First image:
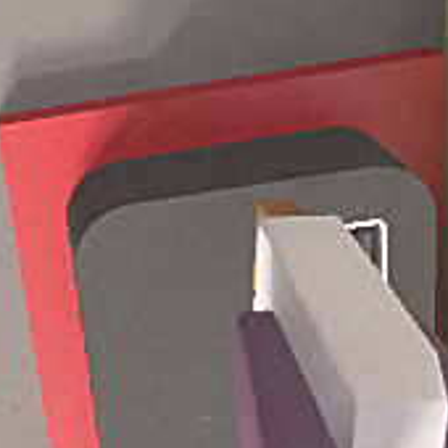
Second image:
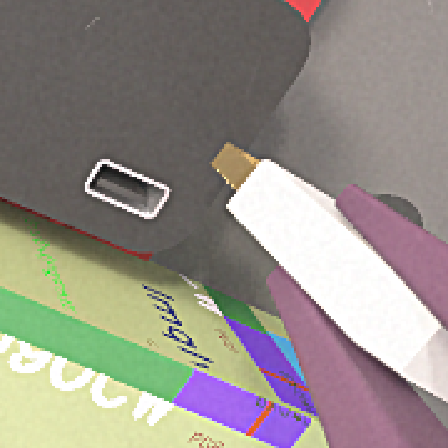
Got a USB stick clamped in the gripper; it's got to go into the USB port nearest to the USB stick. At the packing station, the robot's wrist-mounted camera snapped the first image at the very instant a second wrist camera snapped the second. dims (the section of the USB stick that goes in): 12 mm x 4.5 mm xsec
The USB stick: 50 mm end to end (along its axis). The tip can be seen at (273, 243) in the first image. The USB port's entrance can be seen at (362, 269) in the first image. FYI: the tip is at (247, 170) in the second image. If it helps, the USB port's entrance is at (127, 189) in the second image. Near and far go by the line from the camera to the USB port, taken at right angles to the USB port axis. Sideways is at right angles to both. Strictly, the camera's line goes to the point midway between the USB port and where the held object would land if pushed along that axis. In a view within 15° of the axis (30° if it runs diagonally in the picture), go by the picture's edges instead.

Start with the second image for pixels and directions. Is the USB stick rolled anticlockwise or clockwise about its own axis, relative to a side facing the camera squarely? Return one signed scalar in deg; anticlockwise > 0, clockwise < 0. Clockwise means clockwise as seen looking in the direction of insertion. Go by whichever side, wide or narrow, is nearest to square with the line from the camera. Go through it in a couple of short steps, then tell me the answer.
Across its tip, its midline runs from (238, 181) to (256, 158)
Square to the camera, that would run from (236, 180) to (258, 160)
So it's rolled about 11° anticlockwise
Final answer: 11
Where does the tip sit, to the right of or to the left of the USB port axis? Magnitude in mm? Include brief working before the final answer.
Tip at (247, 170), USB port at (127, 189)
Gap along the axis ≈ 9.3 mm
Pushed straight in, it lands at (222, 143)
Its miss has a component of 103.7 px to the right
Scale that way ≈ 6.17 px/mm
Offset = 103.7 / 6.17 = 16.8 mm
Final answer: Right, 16.8 mm
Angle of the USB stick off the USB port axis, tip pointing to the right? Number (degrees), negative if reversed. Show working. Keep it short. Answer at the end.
Tip at (247, 170)
30 mm back along its center line: (358, 274)
If it were straight, that would be at (349, 281)
The difference has a component of 11.1 px to the right
At about 8.12 px/mm, that's 11.1 / 8.12 = 1.4 mm
Its back end leans asin(1.4 / 30) = 3° that way, so its tip points to the left
Final answer: -3
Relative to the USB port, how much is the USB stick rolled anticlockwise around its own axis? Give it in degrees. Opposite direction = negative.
-6
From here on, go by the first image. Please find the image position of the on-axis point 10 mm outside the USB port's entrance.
(387, 301)
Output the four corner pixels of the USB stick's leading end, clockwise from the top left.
(258, 199), (295, 197), (288, 286), (253, 287)
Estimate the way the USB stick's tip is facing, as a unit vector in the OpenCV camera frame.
[0.03, -0.42, 0.91]
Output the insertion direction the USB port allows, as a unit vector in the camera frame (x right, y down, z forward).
[-0.01, -0.43, 0.90]
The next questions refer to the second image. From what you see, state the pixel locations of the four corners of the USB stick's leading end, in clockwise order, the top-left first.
(227, 141), (285, 176), (267, 198), (209, 164)
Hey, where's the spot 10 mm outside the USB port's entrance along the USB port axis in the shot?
(147, 220)
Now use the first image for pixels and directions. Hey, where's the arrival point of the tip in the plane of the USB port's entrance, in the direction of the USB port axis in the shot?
(256, 216)
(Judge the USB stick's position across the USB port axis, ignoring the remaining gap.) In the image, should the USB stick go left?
No
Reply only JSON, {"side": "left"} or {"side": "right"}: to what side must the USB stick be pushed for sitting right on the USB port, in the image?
{"side": "right"}
